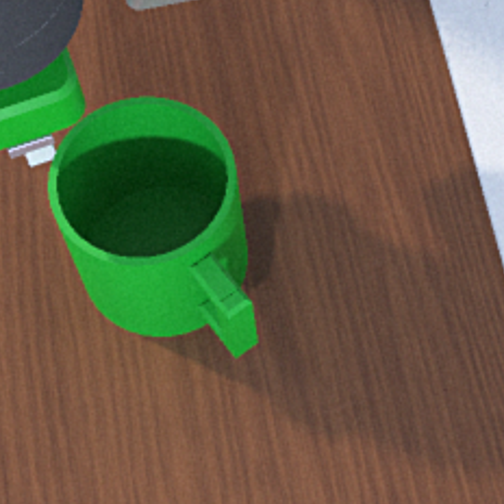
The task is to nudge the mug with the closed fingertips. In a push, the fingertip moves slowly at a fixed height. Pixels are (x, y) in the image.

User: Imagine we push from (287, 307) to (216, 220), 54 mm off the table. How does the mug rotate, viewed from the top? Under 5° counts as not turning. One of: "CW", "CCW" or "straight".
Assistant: CCW
